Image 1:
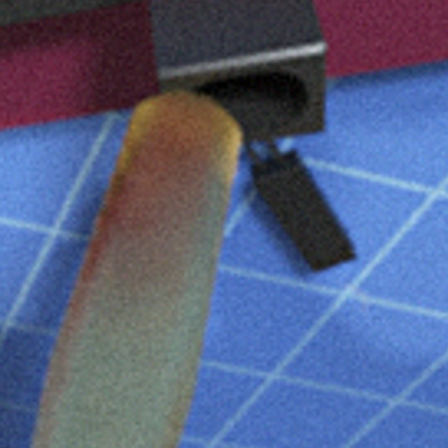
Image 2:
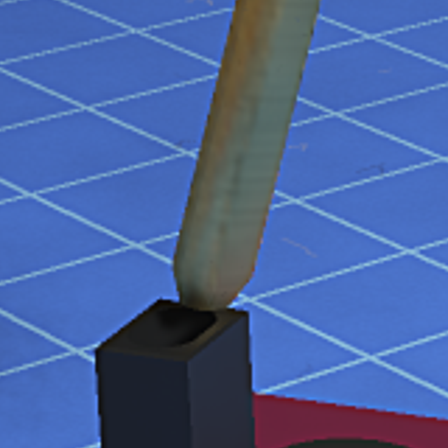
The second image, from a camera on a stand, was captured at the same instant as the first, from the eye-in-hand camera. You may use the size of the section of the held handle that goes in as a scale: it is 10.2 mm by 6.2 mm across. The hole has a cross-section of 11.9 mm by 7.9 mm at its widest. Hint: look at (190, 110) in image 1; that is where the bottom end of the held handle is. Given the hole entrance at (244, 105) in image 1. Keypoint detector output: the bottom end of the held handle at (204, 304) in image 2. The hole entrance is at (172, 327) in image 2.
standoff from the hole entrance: 1.0 mm

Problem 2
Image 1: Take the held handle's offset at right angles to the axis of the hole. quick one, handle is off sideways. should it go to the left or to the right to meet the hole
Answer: to the right

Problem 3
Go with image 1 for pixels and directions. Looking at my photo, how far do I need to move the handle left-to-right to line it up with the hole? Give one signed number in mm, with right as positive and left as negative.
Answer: +4.9 mm
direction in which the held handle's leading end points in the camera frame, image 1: [0.29, -0.62, 0.72]

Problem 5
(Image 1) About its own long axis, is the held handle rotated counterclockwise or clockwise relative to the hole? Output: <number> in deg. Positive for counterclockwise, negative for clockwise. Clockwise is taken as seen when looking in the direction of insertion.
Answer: -18

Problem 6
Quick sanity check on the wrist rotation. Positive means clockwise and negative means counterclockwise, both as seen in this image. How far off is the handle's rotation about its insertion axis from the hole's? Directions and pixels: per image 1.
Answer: 18°
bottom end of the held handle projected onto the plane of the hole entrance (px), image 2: (204, 312)

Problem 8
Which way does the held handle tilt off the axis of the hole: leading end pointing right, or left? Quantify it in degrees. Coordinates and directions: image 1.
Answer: 11 deg right

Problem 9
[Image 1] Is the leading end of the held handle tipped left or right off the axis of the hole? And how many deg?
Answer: 11 deg right

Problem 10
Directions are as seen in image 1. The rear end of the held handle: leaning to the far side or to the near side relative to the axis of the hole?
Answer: near side

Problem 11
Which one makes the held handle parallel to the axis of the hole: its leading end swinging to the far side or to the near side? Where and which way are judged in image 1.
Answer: near side
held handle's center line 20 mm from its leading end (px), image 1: (156, 239)

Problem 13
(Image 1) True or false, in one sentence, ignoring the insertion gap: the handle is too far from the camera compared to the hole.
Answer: False, it is not too far from the camera.

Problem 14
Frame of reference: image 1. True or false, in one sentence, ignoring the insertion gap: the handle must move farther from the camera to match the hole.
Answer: True, it must move farther from the camera.
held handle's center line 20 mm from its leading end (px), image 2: (245, 134)
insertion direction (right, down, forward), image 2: [-0.03, 0.93, 0.38]
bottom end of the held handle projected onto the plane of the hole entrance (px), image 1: (189, 103)
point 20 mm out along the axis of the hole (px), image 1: (274, 266)
